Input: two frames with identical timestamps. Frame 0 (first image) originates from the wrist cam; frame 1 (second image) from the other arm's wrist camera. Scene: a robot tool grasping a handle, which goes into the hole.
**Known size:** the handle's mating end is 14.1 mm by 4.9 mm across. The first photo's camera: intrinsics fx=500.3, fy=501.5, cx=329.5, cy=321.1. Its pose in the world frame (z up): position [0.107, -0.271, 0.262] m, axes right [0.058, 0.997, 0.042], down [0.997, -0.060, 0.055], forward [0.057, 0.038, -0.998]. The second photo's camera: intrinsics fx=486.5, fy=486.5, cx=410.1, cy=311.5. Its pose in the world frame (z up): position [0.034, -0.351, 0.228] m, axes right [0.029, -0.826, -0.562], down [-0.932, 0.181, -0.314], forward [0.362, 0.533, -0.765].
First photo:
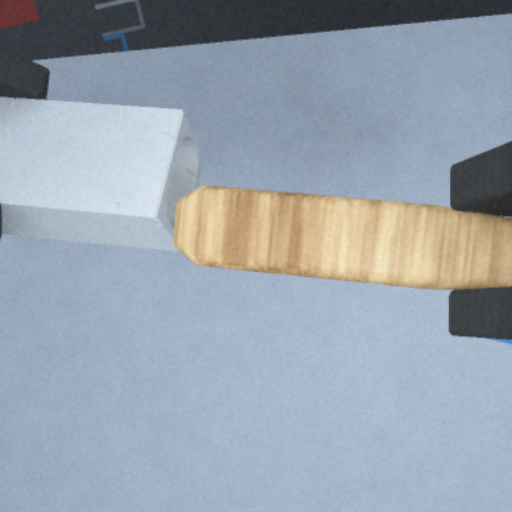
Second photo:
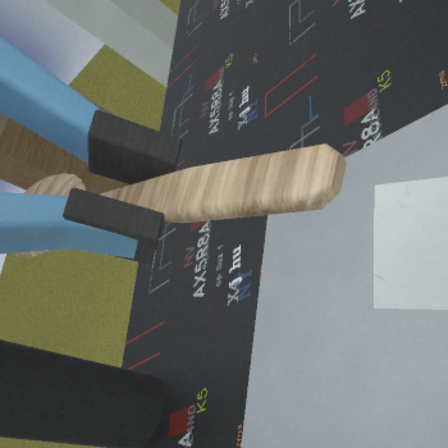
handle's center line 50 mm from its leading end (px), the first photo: (464, 250)
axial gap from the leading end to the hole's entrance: 6 mm
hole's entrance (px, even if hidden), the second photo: (391, 250)
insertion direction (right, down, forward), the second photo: [0.88, 0.02, -0.47]
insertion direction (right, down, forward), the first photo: [-0.99, -0.11, 0.10]

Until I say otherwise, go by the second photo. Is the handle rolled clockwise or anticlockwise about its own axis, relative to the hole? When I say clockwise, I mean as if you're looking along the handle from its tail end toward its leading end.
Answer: anticlockwise

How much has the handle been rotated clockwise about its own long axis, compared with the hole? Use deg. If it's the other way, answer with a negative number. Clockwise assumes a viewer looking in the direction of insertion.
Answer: -18

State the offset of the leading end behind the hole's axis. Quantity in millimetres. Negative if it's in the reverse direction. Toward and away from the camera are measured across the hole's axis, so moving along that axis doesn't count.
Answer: -7

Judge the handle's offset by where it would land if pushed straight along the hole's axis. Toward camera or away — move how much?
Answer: 7 mm away from the camera.
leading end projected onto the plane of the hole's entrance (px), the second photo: (364, 170)
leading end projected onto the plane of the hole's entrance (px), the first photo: (145, 220)
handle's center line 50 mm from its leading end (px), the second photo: (172, 197)
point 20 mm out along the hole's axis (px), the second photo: (316, 253)
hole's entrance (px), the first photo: (183, 183)

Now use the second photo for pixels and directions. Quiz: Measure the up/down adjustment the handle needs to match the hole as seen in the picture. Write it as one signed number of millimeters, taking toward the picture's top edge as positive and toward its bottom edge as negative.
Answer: -16 mm

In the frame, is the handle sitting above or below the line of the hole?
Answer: Above

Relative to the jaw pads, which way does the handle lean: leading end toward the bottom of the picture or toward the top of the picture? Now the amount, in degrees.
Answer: down, 6°
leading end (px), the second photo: (339, 174)
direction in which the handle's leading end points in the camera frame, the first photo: [-0.99, -0.11, 0.10]
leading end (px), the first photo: (178, 223)
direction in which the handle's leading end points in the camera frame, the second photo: [0.88, 0.02, -0.47]

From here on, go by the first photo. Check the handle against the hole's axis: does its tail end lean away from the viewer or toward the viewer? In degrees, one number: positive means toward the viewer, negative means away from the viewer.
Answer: 0
